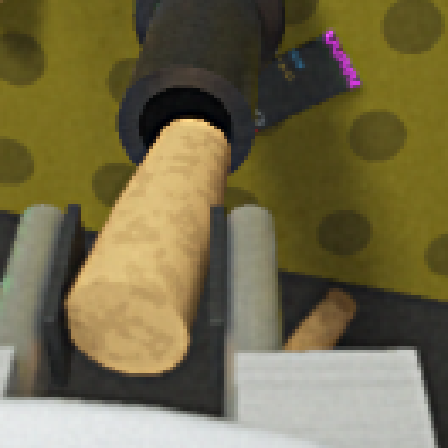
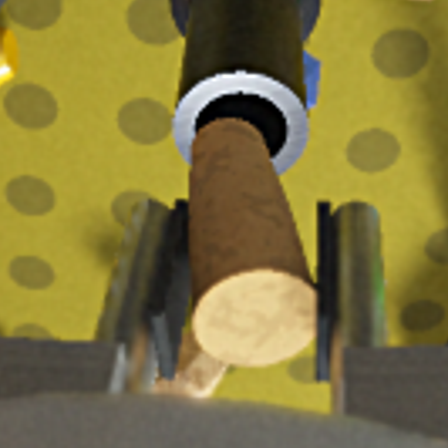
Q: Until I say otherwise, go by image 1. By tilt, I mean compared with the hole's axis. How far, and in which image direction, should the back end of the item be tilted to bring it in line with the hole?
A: 6° to the right
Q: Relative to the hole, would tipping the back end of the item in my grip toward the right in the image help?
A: Yes
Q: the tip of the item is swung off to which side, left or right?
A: right
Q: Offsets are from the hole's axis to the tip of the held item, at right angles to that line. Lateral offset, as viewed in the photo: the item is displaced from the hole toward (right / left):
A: Right
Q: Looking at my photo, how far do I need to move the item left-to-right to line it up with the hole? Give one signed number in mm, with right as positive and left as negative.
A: -1.7 mm
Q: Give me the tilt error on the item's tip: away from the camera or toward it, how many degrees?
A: Toward the camera, 5°
